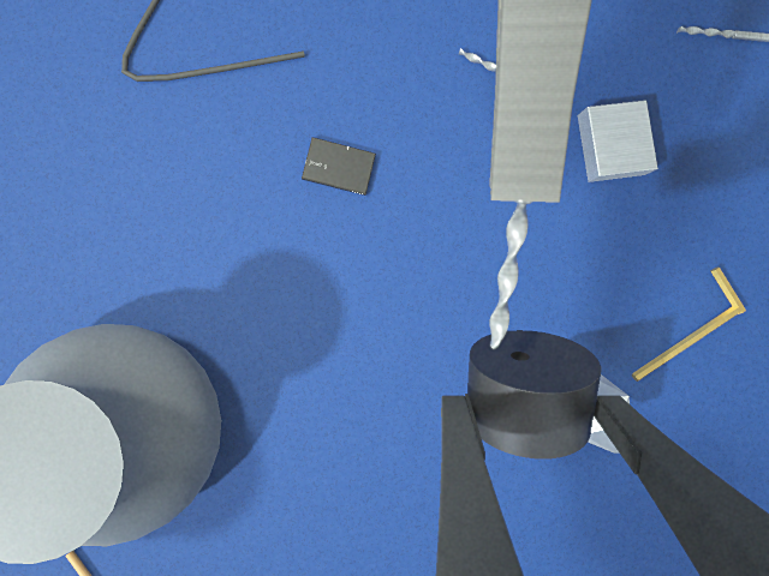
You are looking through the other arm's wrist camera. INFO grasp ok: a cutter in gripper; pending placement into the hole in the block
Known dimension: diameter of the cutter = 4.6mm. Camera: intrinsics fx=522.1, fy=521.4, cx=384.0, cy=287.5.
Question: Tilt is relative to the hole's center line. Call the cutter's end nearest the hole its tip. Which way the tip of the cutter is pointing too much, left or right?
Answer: It points too much to the left.

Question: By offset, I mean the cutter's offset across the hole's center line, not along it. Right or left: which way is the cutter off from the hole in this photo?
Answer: It's off to the left.

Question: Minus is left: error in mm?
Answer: -6.5 mm

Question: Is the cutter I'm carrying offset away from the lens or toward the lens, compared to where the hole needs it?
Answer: It's offset toward the lens.
